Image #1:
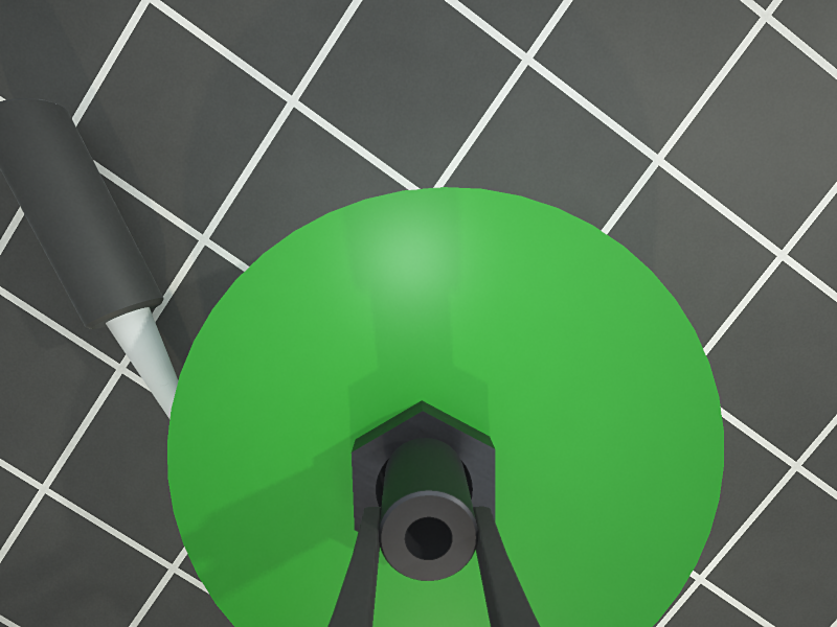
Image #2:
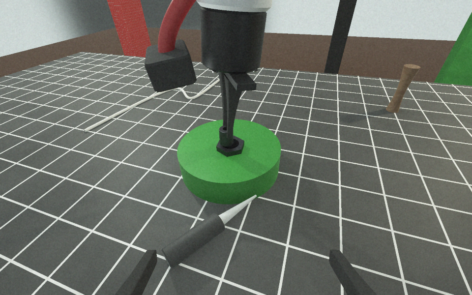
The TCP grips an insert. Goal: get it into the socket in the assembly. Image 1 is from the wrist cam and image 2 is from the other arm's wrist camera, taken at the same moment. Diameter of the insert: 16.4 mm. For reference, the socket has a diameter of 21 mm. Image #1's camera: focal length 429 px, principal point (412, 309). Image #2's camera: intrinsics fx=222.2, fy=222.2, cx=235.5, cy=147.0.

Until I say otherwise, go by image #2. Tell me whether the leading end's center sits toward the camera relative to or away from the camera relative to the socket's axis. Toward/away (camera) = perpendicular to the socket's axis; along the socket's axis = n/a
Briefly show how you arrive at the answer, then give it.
Image #2: leading end at (226, 142), socket at (230, 143)
Image #1: leading end at (424, 474), socket at (424, 490)
Let g be the gap along the axis, d the offset away from image #2's camera, and s the offset to the right in image #2
s ≈ -4.8 mm
In image #2 it looks 1.5 mm out along the axis: 0.8 g + 0.6 d + 0.01 s = 1.5
In image #1 it looks 0.3 mm across the axis (right is positive): 0.96 d - 0.27 s = 0.3
Solving: g = 2.7 mm, d = -1.0 mm
=> toward

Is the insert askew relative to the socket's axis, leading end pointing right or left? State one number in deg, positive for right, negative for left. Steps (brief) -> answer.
Leading end at (226, 142)
10 mm back along its center line: (226, 135)
If it were straight, that would be at (225, 135)
The difference has a component of 0.3 px right
At about 0.85 px/mm, that's 0.3 / 0.85 = 0.4 mm
Its tail end leans asin(0.4 / 10) = 2° that way, so its leading end points left
=> -2
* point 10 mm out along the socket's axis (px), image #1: (425, 518)
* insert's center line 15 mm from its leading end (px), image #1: (427, 521)
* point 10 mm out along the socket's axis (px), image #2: (230, 136)
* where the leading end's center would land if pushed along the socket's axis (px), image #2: (226, 144)
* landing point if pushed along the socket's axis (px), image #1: (424, 468)

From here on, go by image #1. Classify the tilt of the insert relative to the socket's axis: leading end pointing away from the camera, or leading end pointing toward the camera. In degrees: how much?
toward, 2°

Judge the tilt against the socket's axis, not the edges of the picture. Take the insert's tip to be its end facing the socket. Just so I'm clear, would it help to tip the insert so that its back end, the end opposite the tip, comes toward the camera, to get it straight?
Yes
